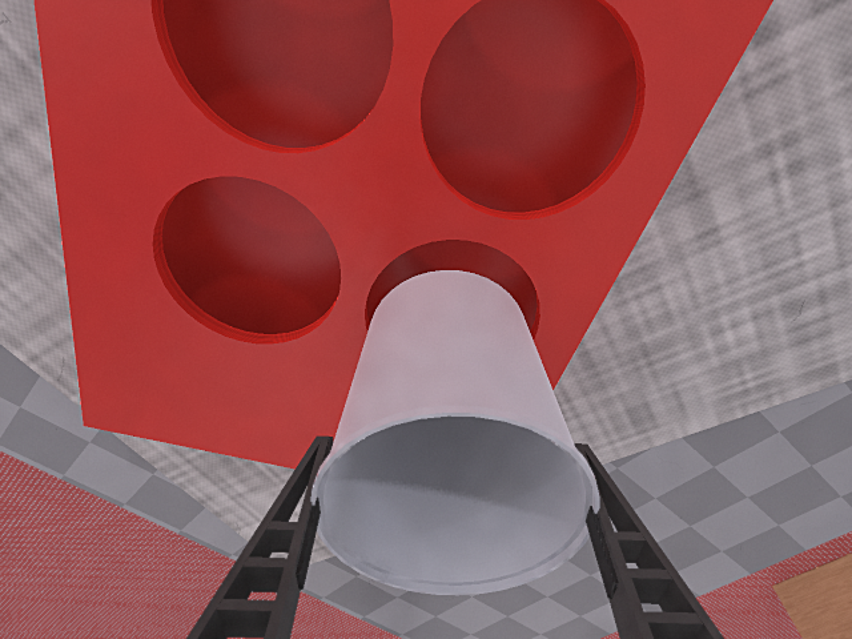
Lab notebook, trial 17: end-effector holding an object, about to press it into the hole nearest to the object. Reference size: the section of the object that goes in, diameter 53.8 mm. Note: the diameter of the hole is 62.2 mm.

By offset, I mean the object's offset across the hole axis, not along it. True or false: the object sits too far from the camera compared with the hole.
True
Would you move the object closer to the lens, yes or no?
Yes
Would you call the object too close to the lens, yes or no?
No
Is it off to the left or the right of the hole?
left
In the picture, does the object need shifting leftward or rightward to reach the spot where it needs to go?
It needs shifting rightward.
